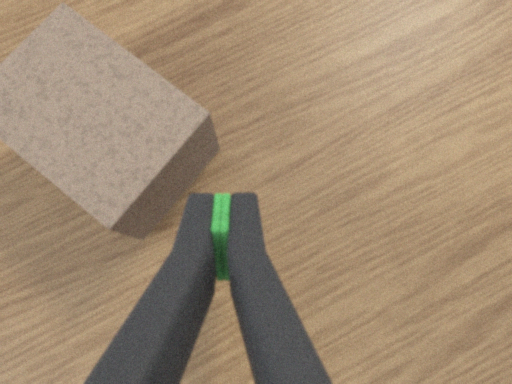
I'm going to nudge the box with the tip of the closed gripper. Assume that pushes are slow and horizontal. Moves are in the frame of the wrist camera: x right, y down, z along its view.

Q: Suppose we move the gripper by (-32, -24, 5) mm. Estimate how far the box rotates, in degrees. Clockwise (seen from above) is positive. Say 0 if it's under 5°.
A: 0
